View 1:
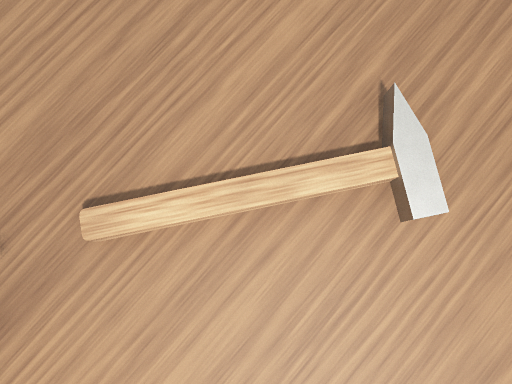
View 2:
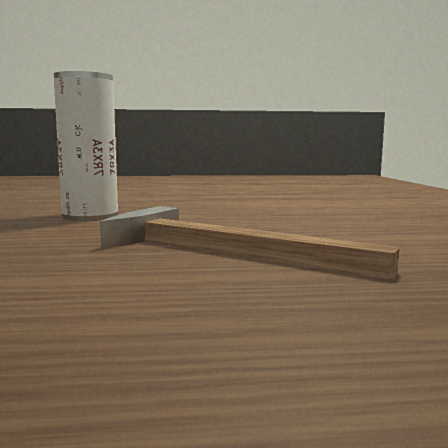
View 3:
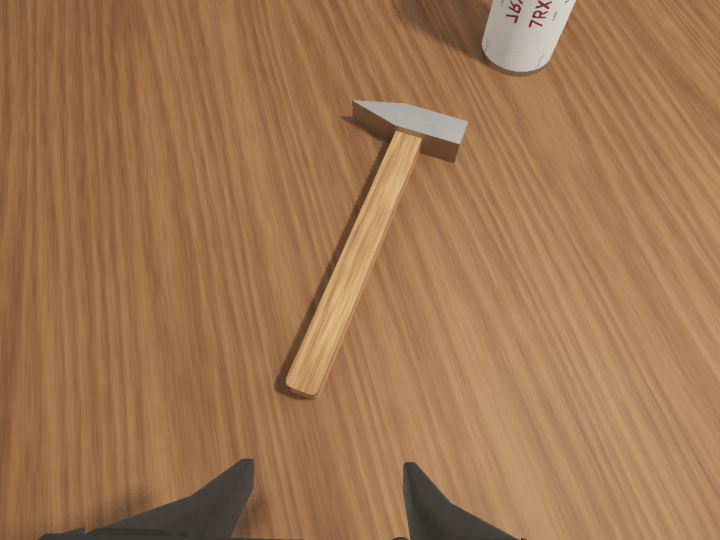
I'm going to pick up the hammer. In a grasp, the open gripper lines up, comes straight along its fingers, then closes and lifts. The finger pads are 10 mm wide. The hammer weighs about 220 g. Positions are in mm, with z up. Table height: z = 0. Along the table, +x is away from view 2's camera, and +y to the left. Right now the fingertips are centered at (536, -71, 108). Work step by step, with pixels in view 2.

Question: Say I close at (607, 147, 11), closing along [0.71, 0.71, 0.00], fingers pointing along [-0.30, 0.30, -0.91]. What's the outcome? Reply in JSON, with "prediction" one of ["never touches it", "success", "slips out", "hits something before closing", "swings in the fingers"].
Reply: Open fingertips: (109, 223) and (142, 232)
Their height above the table: 11 mm
Way in: clear.
The fingers overlap it by 13 mm from their tips.
Width at the pads: 20 mm
Once gripped, the pads press on it about 10° from head-on.
Weight: about 220 g
Center of mass: (157, 227)
The pads can hold that.
Answer: {"prediction": "success"}
